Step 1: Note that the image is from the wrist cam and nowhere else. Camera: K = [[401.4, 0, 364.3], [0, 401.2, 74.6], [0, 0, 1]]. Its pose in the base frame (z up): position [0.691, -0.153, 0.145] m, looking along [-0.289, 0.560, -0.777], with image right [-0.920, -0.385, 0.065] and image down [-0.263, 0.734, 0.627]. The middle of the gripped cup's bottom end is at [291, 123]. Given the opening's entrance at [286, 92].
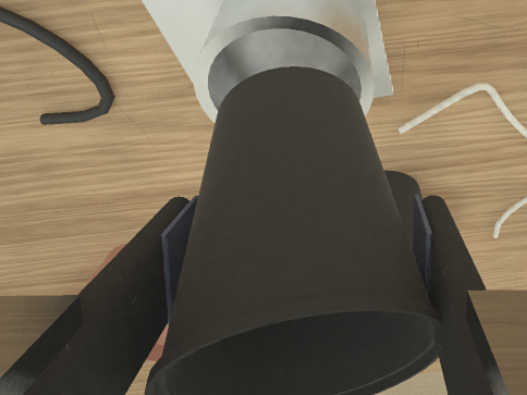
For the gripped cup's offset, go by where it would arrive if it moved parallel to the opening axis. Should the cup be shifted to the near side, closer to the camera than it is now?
Yes
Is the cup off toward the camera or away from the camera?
away from the camera
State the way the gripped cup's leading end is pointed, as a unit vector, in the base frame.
[0.11, 0.04, -0.99]
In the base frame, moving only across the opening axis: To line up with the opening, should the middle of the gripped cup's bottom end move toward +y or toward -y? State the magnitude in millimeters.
-y, 1 mm
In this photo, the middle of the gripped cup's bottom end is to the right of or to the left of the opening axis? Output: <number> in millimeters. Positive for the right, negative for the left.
3
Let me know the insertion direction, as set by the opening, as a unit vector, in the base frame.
[0.00, 0.00, -1.00]
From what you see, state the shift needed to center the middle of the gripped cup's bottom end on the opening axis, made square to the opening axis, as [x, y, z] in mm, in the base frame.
[3.3, -0.6, 0.0]
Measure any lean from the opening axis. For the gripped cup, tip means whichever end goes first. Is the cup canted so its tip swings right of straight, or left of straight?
Left
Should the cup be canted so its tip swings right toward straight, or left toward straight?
Right
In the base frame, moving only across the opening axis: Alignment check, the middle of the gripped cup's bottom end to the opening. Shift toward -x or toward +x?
+x
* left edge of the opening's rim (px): [207, 84]
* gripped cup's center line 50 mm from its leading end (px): [301, 275]
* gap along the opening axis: 13 mm
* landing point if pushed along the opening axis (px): [294, 96]
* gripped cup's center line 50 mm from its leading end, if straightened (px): [275, 278]
